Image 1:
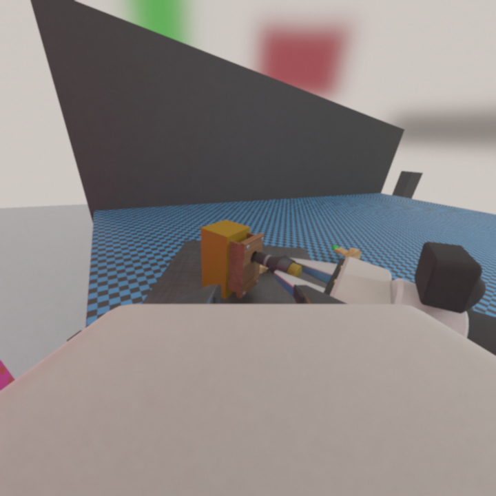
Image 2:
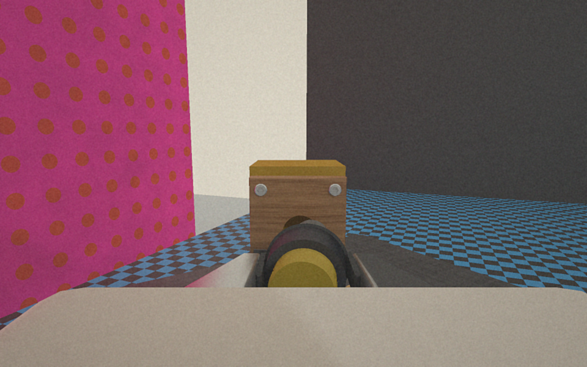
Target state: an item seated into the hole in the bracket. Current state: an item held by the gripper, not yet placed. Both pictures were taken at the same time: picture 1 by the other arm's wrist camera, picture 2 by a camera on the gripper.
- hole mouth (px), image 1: (253,256)
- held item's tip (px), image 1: (257,256)
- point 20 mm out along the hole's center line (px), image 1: (267,262)
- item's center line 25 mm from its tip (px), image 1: (273,263)
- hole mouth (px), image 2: (300,232)
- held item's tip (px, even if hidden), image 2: (311,235)
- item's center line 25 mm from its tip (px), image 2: (308,253)
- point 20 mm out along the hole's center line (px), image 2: (301,246)
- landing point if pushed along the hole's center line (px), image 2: (311,234)
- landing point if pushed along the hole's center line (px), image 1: (256,255)
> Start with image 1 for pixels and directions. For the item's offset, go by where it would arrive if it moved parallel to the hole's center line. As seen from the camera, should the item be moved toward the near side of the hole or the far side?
near
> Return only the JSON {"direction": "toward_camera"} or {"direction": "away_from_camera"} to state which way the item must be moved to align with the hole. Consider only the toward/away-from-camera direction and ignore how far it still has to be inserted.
{"direction": "toward_camera"}
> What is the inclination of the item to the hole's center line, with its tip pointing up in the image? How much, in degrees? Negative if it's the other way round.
3
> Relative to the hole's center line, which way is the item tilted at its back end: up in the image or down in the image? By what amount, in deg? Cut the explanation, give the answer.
3° down
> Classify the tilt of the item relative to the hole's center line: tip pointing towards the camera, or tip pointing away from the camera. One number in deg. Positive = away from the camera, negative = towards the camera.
5
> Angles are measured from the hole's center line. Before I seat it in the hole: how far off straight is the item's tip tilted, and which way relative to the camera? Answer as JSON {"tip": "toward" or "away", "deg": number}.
{"tip": "away", "deg": 5}
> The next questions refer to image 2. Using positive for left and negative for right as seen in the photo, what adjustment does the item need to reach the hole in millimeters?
+5 mm
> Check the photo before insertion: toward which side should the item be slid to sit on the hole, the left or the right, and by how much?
The left, 5 mm
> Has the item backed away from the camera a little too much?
Yes
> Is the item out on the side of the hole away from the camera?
Yes
